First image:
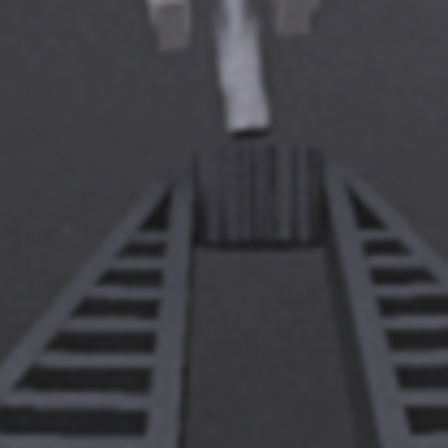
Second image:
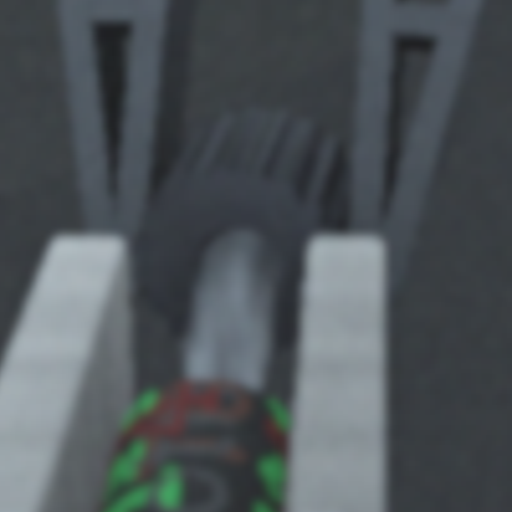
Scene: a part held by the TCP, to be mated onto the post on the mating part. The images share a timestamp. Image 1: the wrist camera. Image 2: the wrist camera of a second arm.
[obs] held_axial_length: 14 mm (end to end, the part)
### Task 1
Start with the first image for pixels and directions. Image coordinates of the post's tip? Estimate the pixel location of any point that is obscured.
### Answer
(251,135)
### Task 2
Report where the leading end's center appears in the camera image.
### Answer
(258,155)
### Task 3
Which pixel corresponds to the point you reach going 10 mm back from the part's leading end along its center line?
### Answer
(259,221)
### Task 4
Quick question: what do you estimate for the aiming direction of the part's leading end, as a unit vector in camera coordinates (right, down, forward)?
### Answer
[0.00, -0.95, 0.31]
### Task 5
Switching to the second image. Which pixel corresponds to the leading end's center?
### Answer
(237,266)
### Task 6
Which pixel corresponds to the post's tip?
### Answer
(242,261)
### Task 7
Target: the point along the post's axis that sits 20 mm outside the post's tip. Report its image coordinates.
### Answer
(259,159)
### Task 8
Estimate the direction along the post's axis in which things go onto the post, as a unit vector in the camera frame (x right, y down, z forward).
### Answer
[0.00, 0.27, -0.96]
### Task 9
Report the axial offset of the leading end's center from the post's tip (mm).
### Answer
2.8
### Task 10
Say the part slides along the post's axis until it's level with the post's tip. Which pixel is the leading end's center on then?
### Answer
(234,283)
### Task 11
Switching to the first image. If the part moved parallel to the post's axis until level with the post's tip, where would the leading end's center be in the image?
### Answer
(256,137)
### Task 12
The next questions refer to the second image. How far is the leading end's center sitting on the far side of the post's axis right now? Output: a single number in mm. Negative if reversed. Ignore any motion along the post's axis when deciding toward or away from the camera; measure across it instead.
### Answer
2.2
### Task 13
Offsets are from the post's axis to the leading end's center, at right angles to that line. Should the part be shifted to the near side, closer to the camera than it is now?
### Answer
Yes
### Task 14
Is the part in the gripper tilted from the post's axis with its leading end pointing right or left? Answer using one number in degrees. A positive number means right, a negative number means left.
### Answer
-7
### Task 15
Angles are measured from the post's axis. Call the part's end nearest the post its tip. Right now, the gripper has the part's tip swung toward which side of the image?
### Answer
Left
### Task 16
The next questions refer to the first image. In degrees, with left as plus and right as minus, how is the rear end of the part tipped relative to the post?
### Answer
+7°
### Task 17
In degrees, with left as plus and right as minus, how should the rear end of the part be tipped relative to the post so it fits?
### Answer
-7°
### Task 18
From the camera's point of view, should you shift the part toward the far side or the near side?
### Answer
The near side
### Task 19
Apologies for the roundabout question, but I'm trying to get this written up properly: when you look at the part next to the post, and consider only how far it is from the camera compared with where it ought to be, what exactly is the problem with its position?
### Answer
It's too far from the camera
